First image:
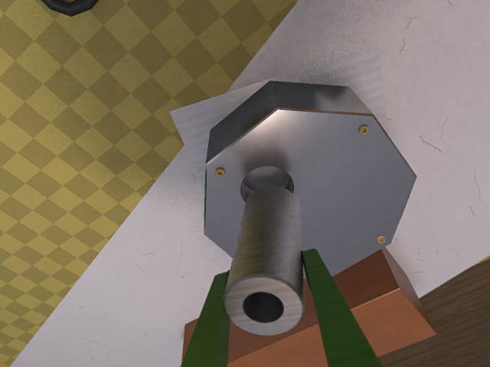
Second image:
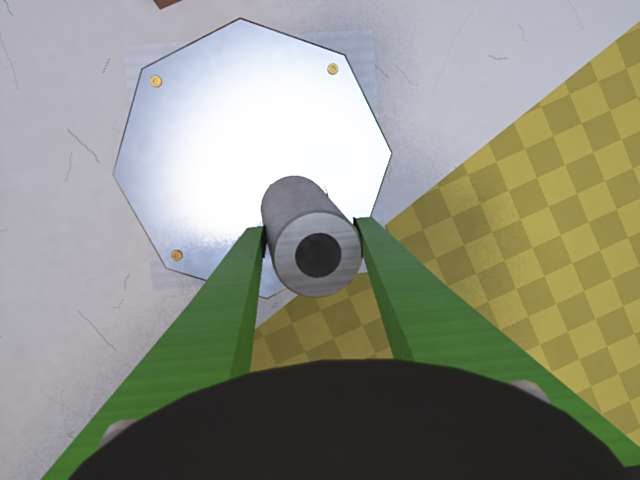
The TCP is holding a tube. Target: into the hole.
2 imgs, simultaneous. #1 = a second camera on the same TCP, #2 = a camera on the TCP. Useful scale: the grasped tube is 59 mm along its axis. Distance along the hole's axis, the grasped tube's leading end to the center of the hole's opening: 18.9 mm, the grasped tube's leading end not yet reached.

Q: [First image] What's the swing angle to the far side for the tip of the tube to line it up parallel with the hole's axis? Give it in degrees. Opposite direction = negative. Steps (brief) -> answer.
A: If it were straight, the tube would be seen about 37° from end-on
It's seen about 31° from end-on
Its tail end leans 37 - 31 = 6° to the near side, so its tip points to the far side
Answer: -6
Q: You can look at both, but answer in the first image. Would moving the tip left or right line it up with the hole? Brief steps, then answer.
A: Tip at (272, 210), hole at (267, 189)
Gap along the axis ≈ 18.9 mm
Pushed straight in, it lands at (269, 188)
Its miss has a component of 2.1 px right
Scale that way ≈ 2.02 px/mm
Offset = 2.1 / 2.02 = 1.0 mm
Answer: left
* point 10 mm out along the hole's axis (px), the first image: (268, 201)
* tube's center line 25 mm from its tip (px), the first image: (269, 243)
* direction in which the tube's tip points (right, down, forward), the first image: [0.12, -0.44, 0.89]
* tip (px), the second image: (294, 208)
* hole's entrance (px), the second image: (296, 202)
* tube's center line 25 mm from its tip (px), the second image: (302, 224)
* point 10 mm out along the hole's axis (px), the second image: (297, 204)
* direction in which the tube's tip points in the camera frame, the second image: [-0.17, -0.27, 0.95]
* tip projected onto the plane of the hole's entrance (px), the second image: (294, 204)
